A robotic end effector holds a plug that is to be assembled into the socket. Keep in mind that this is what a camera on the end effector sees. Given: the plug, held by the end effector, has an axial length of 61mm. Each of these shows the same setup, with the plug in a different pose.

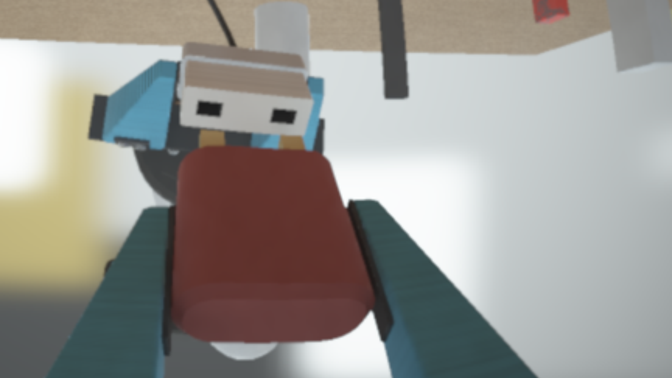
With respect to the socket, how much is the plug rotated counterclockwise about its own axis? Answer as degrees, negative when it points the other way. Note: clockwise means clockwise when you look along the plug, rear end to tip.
2

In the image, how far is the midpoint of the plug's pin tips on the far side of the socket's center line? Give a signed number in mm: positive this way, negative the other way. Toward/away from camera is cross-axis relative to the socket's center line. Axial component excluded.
2.2
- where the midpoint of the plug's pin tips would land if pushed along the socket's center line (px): (248, 119)

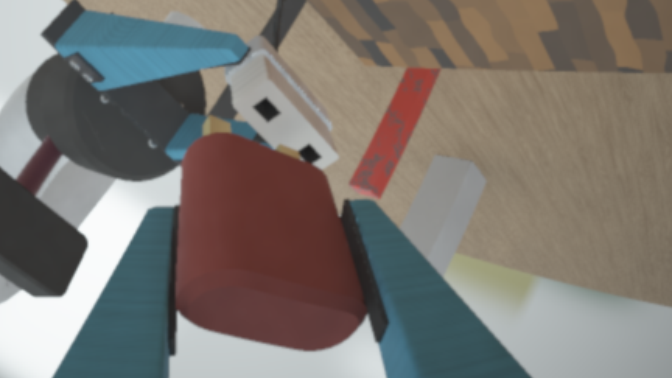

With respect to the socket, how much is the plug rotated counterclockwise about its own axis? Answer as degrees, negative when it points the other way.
23

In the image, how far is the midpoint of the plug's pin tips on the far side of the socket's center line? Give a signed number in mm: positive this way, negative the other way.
-6.9
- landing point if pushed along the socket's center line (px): (249, 122)

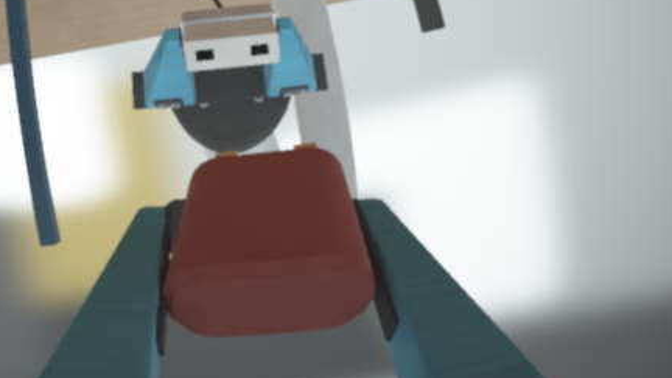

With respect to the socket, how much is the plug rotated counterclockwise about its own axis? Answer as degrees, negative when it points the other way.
4

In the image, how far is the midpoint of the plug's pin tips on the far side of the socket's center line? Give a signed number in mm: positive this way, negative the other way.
-3.8
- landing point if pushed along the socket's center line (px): (243, 42)

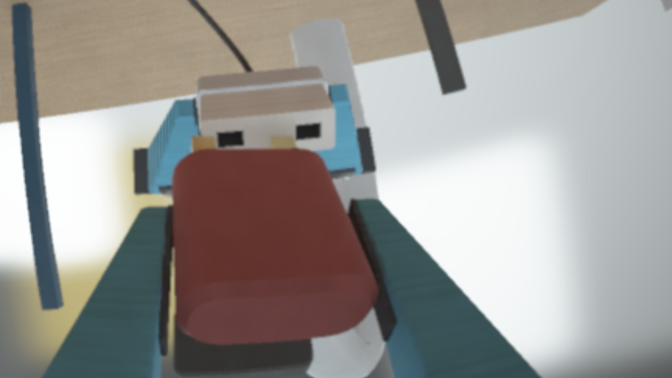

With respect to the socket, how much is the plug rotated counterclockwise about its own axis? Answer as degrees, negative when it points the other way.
-9
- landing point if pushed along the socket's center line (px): (241, 139)

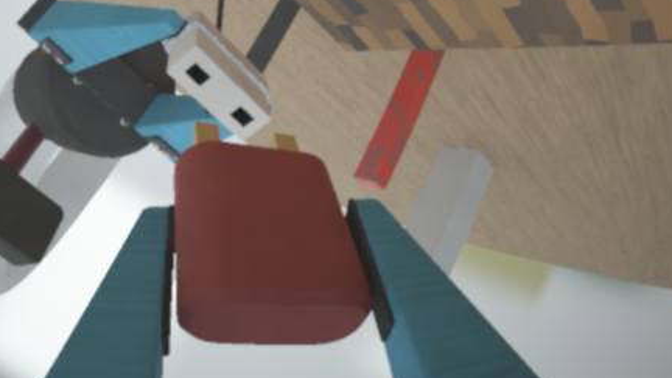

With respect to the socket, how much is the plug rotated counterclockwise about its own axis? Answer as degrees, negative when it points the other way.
34

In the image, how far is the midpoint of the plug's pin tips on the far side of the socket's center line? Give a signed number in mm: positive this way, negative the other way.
-4.5
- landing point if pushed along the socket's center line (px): (237, 82)

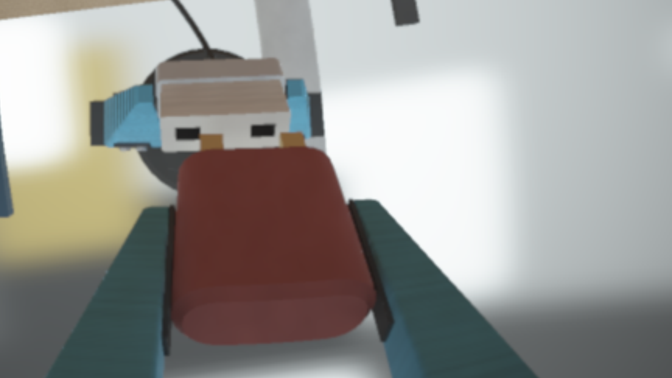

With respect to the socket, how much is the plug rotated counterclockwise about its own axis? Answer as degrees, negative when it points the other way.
0

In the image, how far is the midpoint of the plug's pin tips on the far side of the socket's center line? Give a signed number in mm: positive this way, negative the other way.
-2.8
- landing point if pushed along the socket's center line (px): (247, 121)

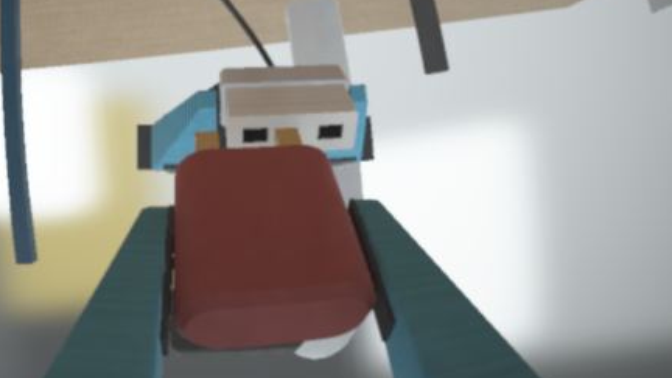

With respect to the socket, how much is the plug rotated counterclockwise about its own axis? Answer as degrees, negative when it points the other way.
-1

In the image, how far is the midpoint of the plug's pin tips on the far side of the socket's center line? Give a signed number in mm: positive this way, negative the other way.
-6.0
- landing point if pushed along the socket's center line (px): (245, 126)

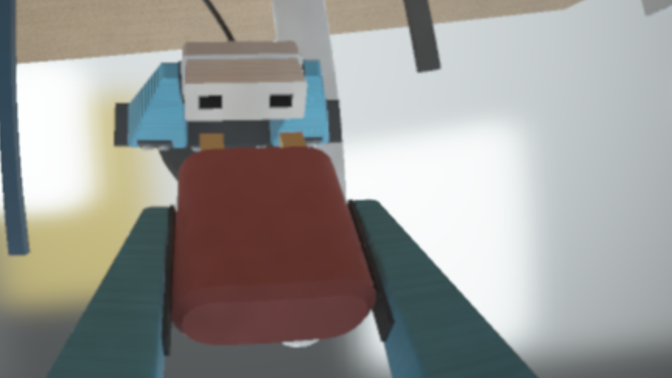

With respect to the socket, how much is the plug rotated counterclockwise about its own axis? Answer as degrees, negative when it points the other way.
0

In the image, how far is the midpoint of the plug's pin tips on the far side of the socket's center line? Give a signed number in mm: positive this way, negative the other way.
0.0
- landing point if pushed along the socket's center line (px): (245, 101)
